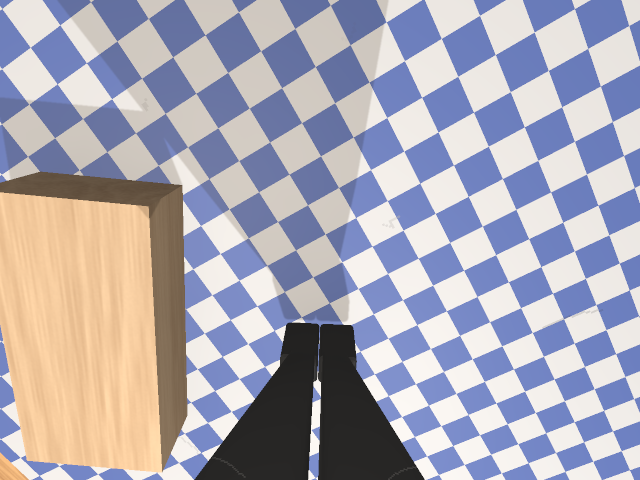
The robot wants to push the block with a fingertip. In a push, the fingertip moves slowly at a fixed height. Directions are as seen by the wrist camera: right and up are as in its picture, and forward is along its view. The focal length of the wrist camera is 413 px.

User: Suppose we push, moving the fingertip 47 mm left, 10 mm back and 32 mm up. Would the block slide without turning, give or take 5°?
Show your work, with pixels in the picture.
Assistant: The push goes from (319, 335) to (139, 223).
In the picture, it goes mostly left.
The center of mass is at (102, 326). Projected to the push's height, it's at (111, 317).
The push's line passes above the center of mass.
Pushing left, above the center of mass, turns it counterclockwise.
Answer: No.
